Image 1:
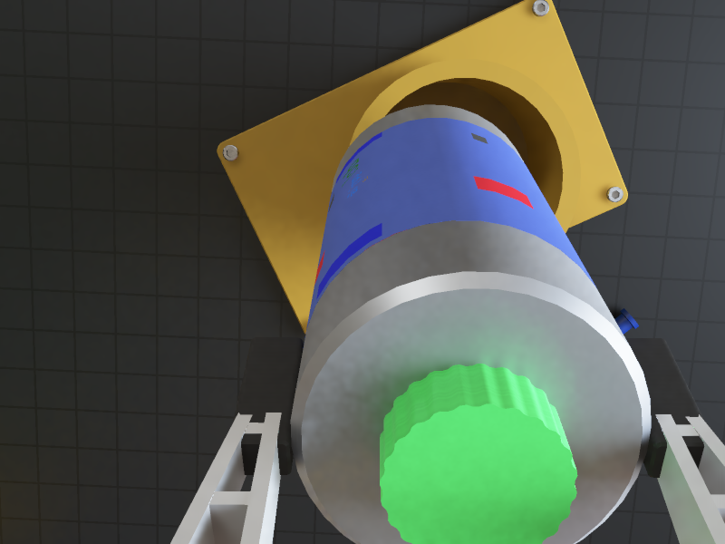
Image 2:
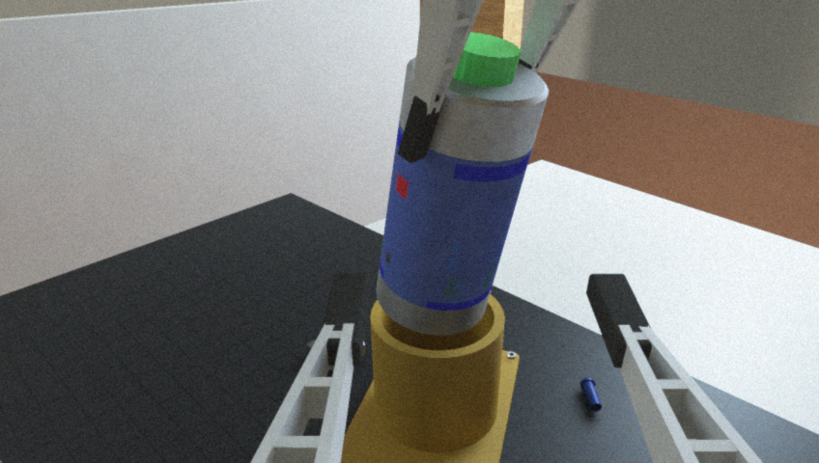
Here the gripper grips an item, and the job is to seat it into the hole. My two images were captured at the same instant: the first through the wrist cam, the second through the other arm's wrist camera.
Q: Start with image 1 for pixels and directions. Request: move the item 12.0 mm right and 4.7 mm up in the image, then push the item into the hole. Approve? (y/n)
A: No. Tilt the item's back end 12° up in the image, pivoting on its leading end. Then make that move, and guide it straight in.
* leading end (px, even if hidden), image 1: (429, 201)
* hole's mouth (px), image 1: (462, 180)
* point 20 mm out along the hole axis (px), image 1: (469, 186)
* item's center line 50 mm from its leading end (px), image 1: (440, 263)
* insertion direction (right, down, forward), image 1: [0.01, -0.20, 0.98]
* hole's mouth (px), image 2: (437, 313)
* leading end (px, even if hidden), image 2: (430, 297)
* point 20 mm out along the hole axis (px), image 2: (437, 285)
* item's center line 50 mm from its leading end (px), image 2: (446, 223)
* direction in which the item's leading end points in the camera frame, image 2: [-0.14, 0.81, 0.57]
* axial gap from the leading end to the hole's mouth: 20.0 mm
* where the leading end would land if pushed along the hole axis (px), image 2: (430, 326)
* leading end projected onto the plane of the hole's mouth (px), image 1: (425, 194)

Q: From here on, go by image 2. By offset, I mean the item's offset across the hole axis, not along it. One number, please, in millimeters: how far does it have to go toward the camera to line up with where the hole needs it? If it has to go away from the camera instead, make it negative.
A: -12.3 mm

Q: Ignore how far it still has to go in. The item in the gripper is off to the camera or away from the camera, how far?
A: To the camera, 12.3 mm.

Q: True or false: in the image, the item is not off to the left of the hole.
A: False
